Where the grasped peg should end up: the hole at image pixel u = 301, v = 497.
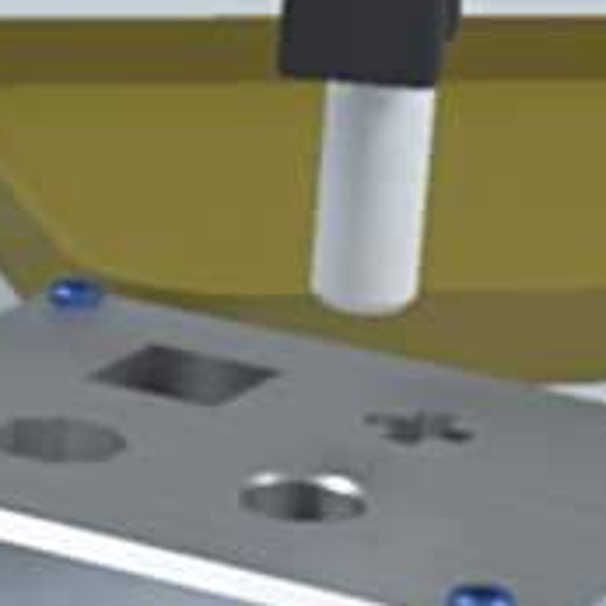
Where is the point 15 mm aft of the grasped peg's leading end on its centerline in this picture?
(376, 144)

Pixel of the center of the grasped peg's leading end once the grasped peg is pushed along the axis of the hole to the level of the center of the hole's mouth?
(354, 393)

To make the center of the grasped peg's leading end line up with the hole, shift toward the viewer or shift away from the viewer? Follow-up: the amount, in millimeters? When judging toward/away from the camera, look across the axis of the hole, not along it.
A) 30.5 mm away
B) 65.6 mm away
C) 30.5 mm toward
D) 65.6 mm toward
C

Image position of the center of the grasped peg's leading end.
(362, 303)

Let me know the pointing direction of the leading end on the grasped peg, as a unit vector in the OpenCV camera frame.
[-0.05, 0.94, 0.33]

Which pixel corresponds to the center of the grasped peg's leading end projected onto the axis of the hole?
(309, 401)

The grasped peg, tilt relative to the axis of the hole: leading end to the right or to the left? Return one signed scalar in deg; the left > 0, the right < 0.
0

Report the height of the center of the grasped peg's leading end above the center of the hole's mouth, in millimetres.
8.7 mm
